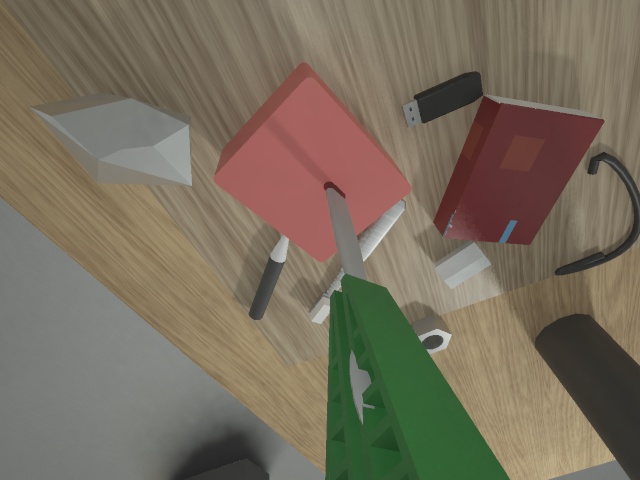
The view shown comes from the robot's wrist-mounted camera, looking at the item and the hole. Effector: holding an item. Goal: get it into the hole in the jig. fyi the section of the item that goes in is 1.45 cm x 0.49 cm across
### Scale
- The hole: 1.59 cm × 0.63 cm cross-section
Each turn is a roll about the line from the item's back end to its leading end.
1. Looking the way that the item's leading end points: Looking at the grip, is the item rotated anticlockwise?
no
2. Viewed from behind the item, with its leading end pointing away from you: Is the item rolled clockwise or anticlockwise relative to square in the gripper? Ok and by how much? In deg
18° clockwise
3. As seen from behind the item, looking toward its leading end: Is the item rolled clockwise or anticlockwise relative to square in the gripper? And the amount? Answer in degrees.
18° clockwise
